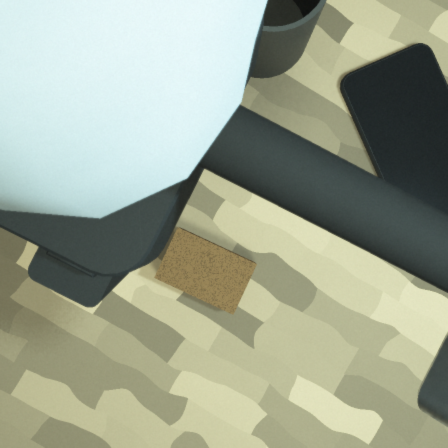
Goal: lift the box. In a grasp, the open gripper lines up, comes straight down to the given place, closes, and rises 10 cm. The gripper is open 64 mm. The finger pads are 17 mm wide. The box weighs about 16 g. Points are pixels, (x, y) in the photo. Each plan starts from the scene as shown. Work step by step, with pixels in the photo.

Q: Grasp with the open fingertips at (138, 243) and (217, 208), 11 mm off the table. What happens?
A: Way in: clear.
The fingers overlap it by 15 mm from their tips.
They meet a corner or a slope.
That's too steep for friction to hold.
Answer: It slips out as the fingers close.

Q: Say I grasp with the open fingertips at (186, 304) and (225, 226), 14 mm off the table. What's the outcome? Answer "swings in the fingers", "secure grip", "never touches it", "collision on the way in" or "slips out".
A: Way in: clear.
The fingers overlap it by 13 mm from their tips.
Width at the pads: 39 mm
Once gripped, the pads press on it head-on.
Weight: about 16 g
Center of mass: (206, 269), 2 mm horizontally from the middle of where it's gripped
The pads can hold that.
Answer: secure grip

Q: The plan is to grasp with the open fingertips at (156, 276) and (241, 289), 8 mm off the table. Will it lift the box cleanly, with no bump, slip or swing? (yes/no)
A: Way in: a finger hits the box at (245, 280).
Answer: no

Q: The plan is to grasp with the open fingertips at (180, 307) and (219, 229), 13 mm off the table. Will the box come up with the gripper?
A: Way in: clear.
The fingers overlap it by 13 mm from their tips.
Width at the pads: 39 mm
Once gripped, the pads press on it head-on.
Weight: about 16 g
Center of mass: (206, 269), 5 mm horizontally from the middle of where it's gripped
The pads can hold that.
Answer: Yes.

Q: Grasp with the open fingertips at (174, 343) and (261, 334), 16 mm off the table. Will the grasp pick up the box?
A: Way in: clear.
Between the pads: nothing. They close 9 mm to the side of it.
Answer: No.
